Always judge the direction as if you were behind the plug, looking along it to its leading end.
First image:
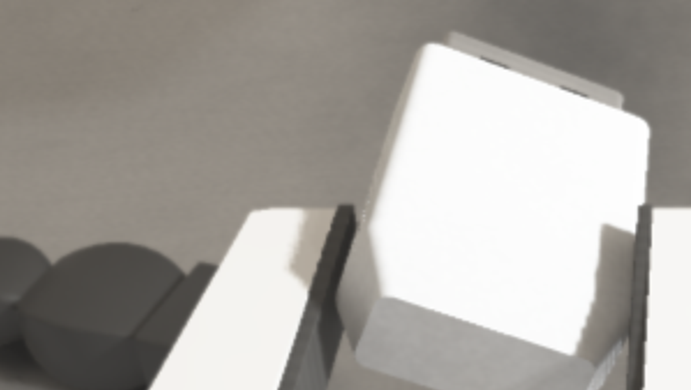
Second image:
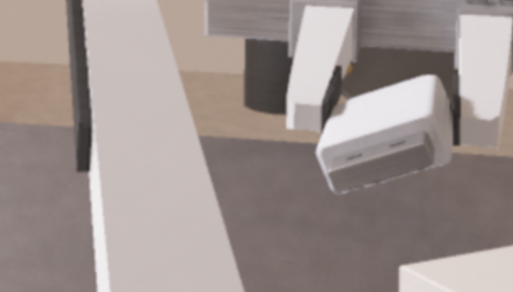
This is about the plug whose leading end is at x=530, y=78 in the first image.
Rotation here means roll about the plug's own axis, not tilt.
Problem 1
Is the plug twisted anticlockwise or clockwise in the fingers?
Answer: Clockwise
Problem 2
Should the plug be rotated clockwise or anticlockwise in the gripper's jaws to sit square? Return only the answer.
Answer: Anticlockwise
